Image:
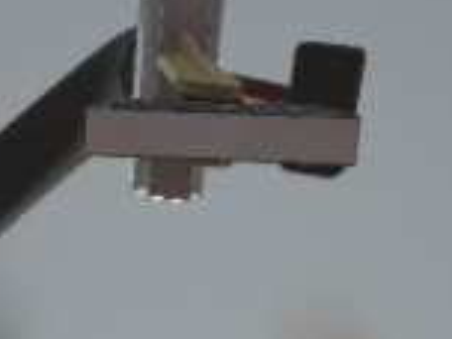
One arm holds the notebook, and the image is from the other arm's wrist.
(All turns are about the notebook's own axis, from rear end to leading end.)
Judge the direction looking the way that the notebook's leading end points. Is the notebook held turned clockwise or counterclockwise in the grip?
Clockwise
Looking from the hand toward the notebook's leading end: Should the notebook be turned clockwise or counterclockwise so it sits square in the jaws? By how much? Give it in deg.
Counterclockwise, 4°
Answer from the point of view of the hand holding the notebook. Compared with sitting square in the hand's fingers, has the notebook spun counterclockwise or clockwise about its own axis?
Clockwise
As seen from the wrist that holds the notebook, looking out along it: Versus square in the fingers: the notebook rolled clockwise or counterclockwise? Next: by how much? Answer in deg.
Clockwise, 4°
